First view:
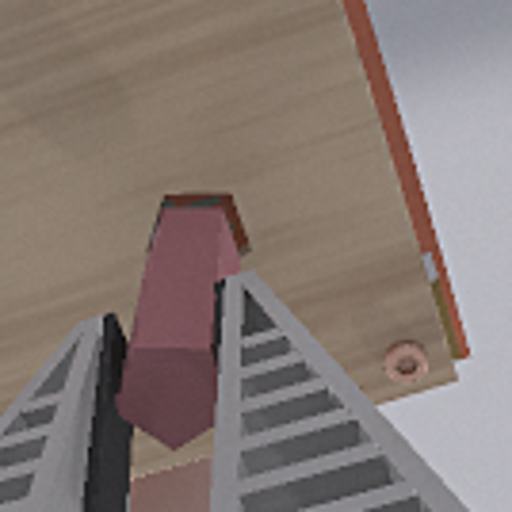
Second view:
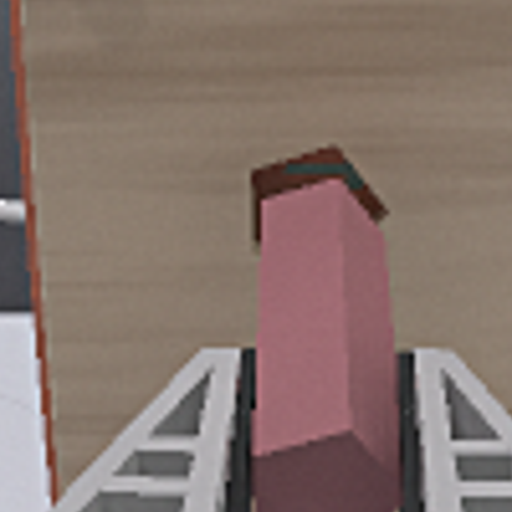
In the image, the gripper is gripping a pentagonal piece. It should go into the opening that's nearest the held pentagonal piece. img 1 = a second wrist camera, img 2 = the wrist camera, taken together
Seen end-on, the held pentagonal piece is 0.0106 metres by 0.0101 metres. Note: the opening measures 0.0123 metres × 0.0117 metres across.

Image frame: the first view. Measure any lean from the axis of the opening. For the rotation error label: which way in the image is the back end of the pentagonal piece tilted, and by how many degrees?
Left, 3°
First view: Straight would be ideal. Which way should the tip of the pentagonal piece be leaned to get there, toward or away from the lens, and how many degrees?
Toward the lens, 4°
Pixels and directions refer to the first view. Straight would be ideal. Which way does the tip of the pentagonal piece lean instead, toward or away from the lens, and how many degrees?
Away from the lens, 4°
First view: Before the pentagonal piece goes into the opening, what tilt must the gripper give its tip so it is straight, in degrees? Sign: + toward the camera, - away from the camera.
+4°
